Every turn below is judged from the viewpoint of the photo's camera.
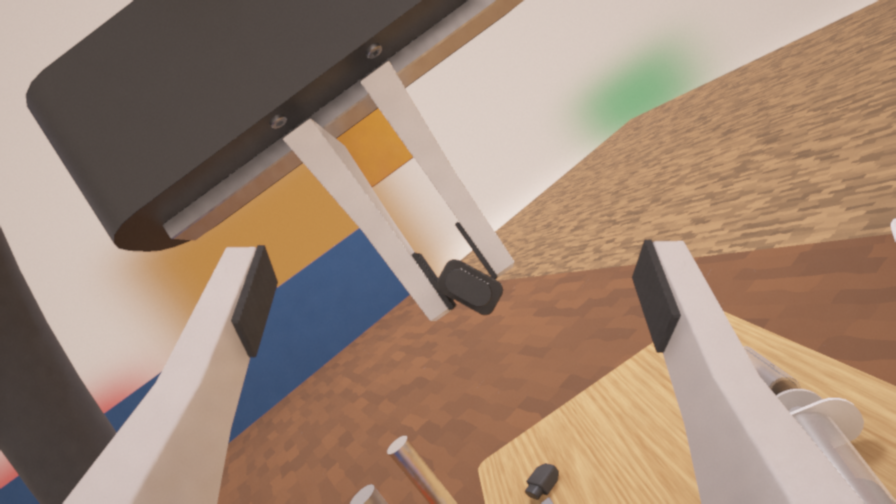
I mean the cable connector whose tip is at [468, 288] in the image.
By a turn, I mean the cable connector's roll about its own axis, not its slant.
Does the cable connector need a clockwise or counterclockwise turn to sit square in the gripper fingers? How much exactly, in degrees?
Clockwise, 26.2°
